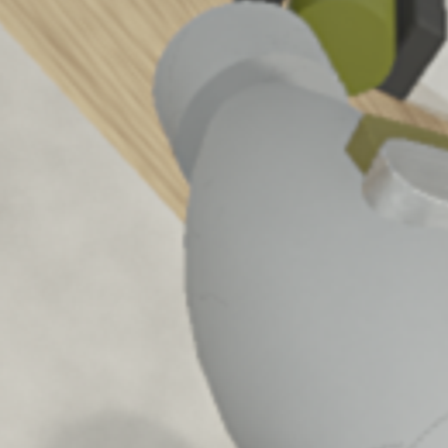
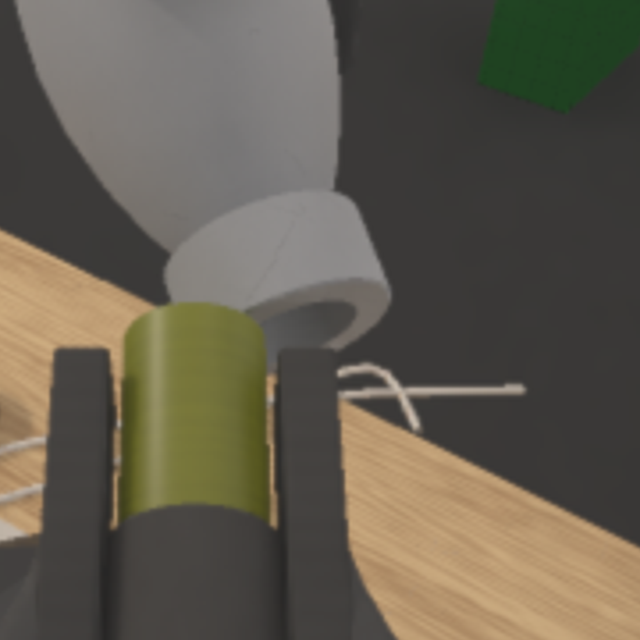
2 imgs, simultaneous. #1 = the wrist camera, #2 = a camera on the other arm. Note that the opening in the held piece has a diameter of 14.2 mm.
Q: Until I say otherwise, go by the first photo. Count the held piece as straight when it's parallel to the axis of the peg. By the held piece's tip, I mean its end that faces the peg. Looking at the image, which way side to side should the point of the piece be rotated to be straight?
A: Right

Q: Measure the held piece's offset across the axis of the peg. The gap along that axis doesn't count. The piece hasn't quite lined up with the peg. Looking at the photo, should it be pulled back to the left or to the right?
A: It should be pulled back to the right.

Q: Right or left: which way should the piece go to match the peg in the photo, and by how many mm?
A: Right, 12.2 mm

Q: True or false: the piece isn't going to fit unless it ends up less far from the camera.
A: True

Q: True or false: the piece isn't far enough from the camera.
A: False
